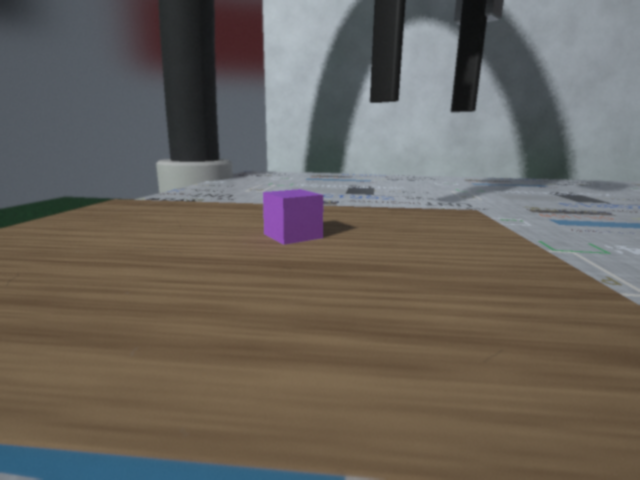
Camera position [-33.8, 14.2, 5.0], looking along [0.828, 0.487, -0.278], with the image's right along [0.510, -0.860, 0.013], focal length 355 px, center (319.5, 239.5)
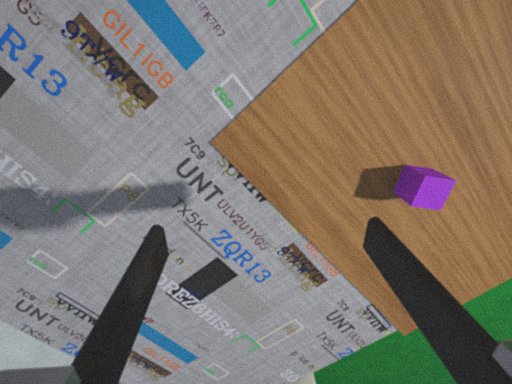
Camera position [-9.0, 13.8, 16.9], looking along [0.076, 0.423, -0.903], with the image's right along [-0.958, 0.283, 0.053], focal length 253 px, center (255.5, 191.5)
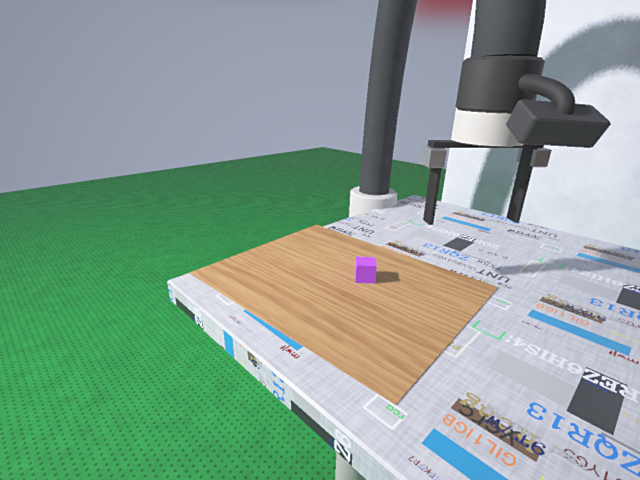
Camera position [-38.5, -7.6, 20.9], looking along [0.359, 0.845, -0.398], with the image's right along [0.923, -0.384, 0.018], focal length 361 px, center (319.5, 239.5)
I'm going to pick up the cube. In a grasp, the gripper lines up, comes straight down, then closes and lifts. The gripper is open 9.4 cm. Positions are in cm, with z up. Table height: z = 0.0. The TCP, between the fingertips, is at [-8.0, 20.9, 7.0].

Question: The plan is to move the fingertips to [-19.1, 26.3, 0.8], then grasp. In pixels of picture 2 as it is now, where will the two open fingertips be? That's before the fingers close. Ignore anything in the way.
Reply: [359, 208] and [480, 204]

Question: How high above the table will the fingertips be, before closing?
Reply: 0.8 cm

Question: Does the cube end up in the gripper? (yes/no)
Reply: no
